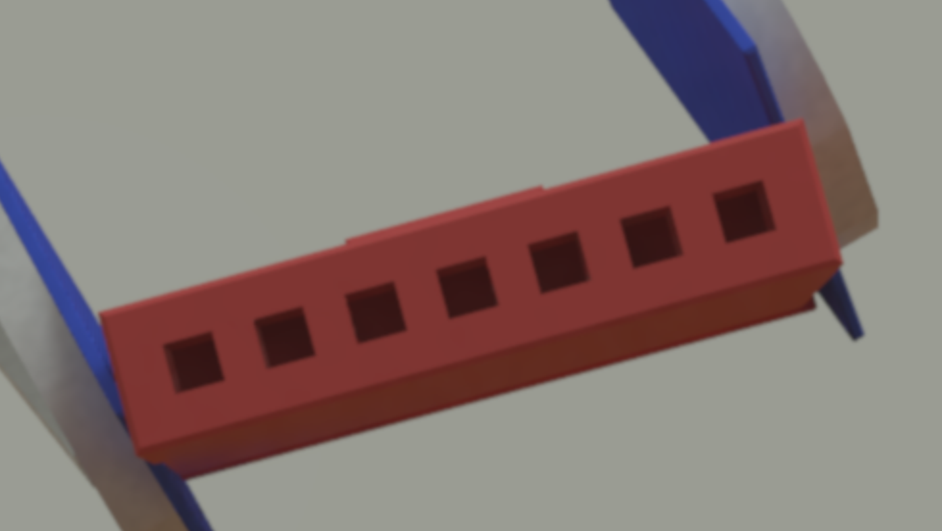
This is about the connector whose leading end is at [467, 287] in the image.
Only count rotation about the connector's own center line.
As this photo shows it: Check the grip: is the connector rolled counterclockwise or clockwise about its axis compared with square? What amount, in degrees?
clockwise, 15°
